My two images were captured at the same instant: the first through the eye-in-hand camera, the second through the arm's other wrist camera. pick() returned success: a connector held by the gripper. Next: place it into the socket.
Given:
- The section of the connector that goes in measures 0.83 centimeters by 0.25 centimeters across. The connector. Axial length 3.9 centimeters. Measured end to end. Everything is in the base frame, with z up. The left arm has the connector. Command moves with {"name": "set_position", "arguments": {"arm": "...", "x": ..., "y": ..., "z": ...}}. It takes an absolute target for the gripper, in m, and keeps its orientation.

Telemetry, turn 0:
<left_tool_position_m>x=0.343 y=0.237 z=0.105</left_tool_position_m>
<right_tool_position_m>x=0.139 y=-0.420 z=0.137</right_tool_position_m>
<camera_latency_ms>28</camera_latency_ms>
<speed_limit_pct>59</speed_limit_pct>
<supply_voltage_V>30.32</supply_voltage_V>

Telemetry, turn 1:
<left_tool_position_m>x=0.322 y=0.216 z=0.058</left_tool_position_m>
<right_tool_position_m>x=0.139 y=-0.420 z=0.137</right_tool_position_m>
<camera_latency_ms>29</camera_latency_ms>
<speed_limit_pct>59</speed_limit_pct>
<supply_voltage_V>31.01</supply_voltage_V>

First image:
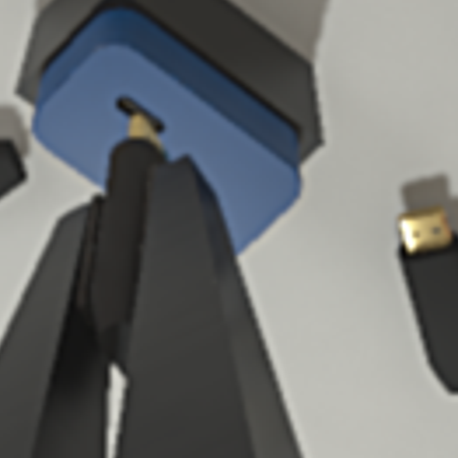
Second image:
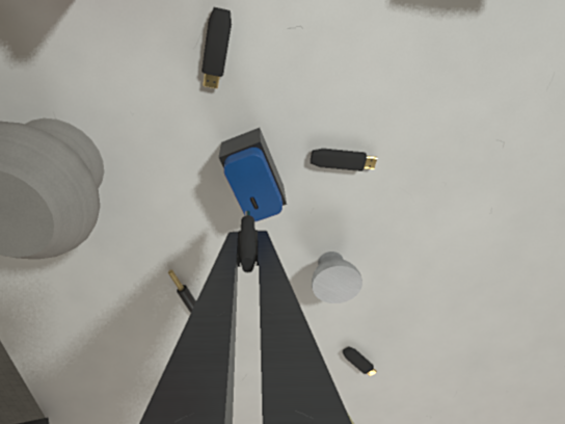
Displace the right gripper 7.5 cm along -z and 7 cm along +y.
{"name": "set_position", "arguments": {"arm": "right", "x": 0.139, "y": -0.350, "z": 0.062}}

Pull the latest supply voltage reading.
31.01 V

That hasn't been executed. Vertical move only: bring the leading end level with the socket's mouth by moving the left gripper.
{"name": "set_position", "arguments": {"arm": "left", "x": 0.322, "y": 0.216, "z": 0.047}}
